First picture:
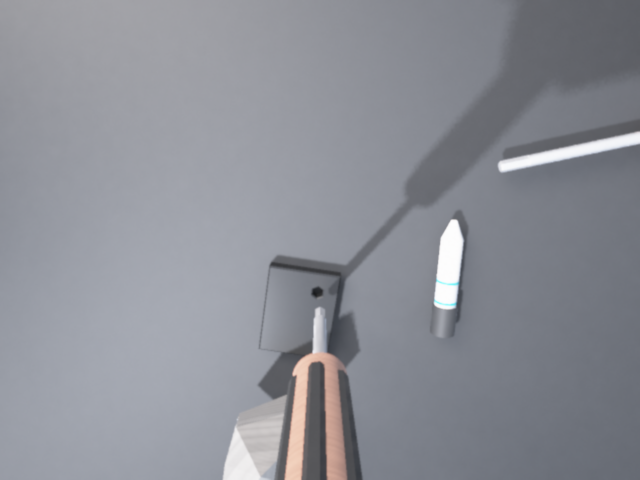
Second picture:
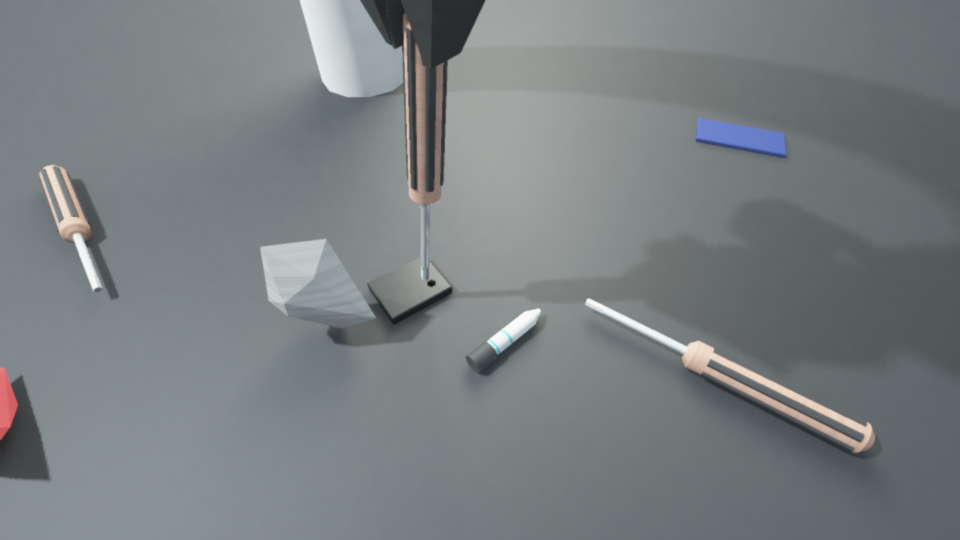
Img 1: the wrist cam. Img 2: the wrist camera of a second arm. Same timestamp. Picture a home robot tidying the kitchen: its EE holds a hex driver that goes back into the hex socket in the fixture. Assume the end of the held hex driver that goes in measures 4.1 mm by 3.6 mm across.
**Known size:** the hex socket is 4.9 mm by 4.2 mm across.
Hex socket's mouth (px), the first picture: [317, 292]
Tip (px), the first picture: [320, 311]
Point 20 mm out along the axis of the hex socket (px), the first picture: [315, 312]
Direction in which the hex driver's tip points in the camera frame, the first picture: [0.00, -0.15, 0.99]
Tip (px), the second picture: [425, 278]
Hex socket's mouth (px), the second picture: [431, 283]
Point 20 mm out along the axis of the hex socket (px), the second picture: [428, 259]
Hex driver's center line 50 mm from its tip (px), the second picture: [425, 204]
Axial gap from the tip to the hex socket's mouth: 9 mm
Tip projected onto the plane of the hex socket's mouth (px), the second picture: [426, 288]
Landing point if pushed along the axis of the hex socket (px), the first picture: [320, 302]

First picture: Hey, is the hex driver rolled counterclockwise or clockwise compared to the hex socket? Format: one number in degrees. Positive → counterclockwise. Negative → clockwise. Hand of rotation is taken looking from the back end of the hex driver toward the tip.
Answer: +8

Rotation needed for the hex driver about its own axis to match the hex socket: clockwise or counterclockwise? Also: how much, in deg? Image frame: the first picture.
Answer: Clockwise, 8°

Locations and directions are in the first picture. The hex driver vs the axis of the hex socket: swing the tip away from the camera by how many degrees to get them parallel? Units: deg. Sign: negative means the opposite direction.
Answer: -6

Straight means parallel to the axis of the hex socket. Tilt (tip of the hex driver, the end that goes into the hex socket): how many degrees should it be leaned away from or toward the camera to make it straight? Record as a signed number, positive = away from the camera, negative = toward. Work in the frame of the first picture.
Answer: -6°

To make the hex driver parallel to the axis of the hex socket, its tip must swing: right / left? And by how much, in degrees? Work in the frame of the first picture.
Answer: Right, 1°

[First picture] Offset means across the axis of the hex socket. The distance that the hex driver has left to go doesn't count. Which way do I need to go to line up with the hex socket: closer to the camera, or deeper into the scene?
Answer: Closer to the camera.

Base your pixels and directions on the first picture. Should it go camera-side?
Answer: Yes.
